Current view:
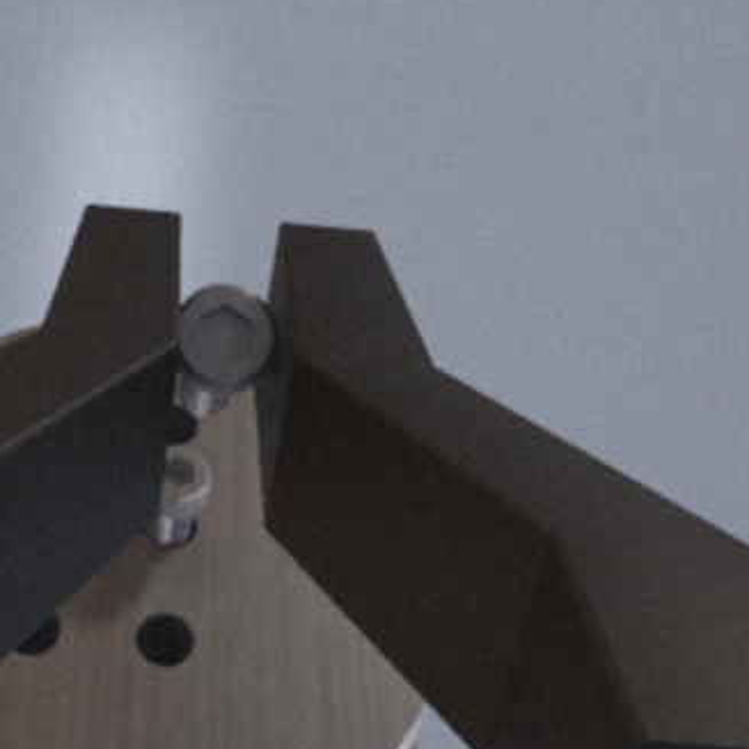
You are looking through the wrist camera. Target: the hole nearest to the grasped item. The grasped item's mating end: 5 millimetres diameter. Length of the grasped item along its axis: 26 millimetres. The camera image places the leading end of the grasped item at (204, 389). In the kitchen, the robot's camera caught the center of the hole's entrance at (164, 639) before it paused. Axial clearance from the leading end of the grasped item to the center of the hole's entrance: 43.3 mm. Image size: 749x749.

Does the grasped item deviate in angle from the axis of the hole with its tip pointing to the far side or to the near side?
Far side
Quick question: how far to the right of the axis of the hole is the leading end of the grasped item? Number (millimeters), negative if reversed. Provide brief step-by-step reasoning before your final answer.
Tip at (204, 389), hole at (164, 639)
Gap along the axis ≈ 43.3 mm
Pushed straight in, it lands at (164, 639)
Its miss has a component of 0.2 px left
Scale that way ≈ 9.08 px/mm
Offset = 0.2 / 9.08 = 0.0 mm
=> 0.0
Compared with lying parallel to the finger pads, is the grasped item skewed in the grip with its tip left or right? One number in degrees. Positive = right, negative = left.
2
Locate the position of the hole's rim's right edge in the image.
(194, 644)
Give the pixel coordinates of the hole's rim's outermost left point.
(135, 633)
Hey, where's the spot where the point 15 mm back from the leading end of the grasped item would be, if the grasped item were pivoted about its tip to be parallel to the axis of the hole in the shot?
(223, 274)
